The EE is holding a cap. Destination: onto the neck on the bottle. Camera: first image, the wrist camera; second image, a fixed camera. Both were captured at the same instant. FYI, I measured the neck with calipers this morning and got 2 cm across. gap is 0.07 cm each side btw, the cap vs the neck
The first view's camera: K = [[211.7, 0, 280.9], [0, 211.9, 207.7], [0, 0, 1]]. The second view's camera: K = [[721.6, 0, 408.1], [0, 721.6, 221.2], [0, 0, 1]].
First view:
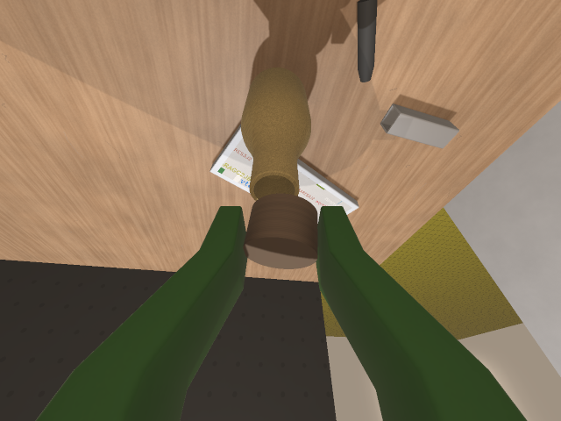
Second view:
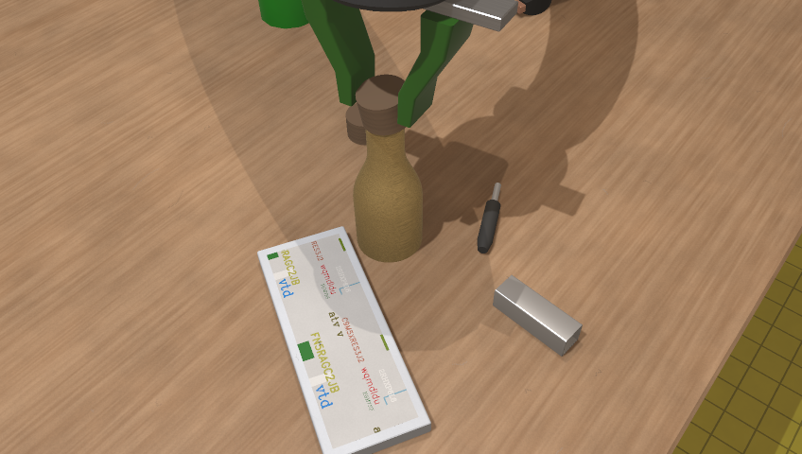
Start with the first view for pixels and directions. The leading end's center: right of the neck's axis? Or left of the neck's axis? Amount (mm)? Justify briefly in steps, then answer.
Leading end at (284, 214), neck at (274, 191)
Gap along the axis ≈ 8.8 mm
Pushed straight on, it lands at (284, 197)
Its miss has a component of 9.9 px right
Scale that way ≈ 2.48 px/mm
Offset = 9.9 / 2.48 = 4.0 mm
=> 4.0 mm right
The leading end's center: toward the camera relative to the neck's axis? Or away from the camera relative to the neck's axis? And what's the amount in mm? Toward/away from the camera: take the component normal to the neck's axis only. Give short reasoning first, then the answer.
The first view: leading end at (284, 214), neck at (274, 191)
The second view: leading end at (387, 117), neck at (384, 124)
Let g be the gap along the axis, d the offset away from the first view's camera, and s the offset to the right in the first view
s ≈ 4.0 mm
In the first view it looks 8.6 mm out along the axis: 0.69 g + 0.72 d - 0.03 s = 8.6
In the second view it looks 3.2 mm out along the axis: 0.75 g - 0.55 d - 0.36 s = 3.2
Solving: g = 8.8 mm, d = 3.6 mm
=> 3.6 mm away
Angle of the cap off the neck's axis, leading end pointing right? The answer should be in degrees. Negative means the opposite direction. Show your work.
Leading end at (284, 214)
10 mm back along its center line: (281, 237)
If it were straight, that would be at (284, 236)
The difference has a component of 2.9 px left
At about 2.83 px/mm, that's 2.9 / 2.83 = 1.0 mm
Its back end leans asin(1.0 / 10) = 6° that way, so its leading end points right
=> 6
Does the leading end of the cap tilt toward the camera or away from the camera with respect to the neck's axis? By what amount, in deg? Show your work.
Leading end at (284, 214)
10 mm back along its center line: (281, 237)
If it were straight, that would be at (284, 236)
The difference has a component of 1.7 px away from the camera
At about 1.61 px/mm, that's 1.7 / 1.61 = 1.1 mm
Its back end leans asin(1.1 / 10) = 6° that way, so its leading end points toward the camera
=> 6° toward
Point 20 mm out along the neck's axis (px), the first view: (273, 232)
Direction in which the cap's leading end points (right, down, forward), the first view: [0.10, -0.80, 0.59]
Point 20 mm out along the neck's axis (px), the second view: (383, 93)
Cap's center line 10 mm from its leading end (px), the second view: (383, 102)
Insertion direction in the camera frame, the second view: [0.01, 0.66, 0.75]
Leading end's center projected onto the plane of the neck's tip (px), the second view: (387, 131)
